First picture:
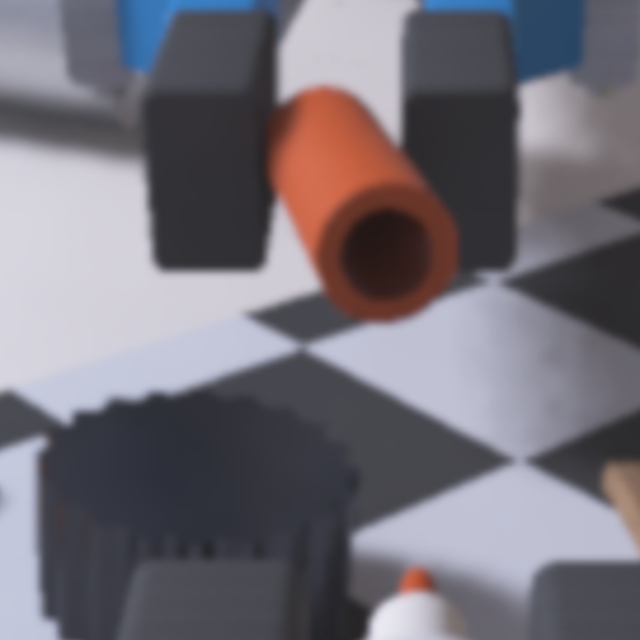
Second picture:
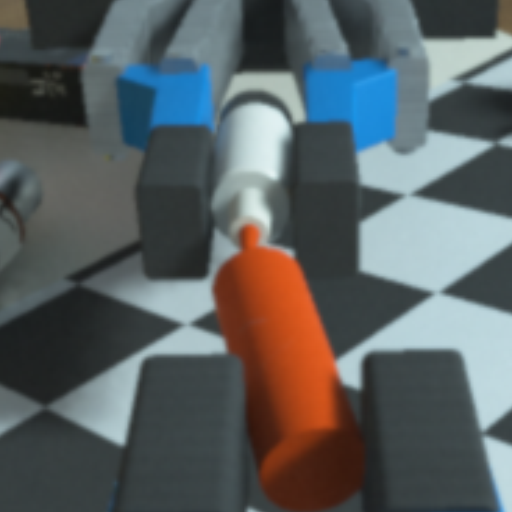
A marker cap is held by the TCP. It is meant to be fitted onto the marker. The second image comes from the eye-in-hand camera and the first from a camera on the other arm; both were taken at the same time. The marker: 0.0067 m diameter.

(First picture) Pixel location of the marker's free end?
[418, 580]
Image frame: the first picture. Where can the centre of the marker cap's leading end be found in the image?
[386, 255]
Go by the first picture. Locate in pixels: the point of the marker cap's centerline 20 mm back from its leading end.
[346, 187]
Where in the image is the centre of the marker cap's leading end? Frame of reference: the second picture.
[257, 285]
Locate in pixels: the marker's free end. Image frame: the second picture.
[247, 253]
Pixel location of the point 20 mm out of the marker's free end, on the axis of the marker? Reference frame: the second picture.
[243, 320]
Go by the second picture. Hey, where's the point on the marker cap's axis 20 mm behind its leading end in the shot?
[288, 385]
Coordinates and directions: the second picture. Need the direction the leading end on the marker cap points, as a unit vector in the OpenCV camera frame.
[-0.19, -0.65, 0.73]
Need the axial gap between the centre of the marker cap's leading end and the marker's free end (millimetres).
30
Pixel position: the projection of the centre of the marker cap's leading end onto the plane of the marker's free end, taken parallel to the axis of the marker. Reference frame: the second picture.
[261, 186]
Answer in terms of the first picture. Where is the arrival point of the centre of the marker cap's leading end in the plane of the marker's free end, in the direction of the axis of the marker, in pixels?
[380, 439]
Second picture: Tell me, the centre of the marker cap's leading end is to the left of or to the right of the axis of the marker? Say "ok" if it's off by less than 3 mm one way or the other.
ok
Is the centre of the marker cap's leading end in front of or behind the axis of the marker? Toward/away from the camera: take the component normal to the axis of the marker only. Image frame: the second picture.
in front
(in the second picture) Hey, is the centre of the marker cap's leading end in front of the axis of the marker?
yes
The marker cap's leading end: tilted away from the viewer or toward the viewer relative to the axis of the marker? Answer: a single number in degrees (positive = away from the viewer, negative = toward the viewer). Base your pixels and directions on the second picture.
-4
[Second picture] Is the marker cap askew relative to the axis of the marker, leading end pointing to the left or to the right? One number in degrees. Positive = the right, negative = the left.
-11
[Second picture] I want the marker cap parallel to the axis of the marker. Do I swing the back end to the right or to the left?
left
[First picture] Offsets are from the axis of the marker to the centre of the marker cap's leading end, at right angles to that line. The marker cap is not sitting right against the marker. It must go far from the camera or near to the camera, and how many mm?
Far from the camera, by 10 mm.
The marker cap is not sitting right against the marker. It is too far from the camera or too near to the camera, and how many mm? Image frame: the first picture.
Too near to the camera, by 10 mm.
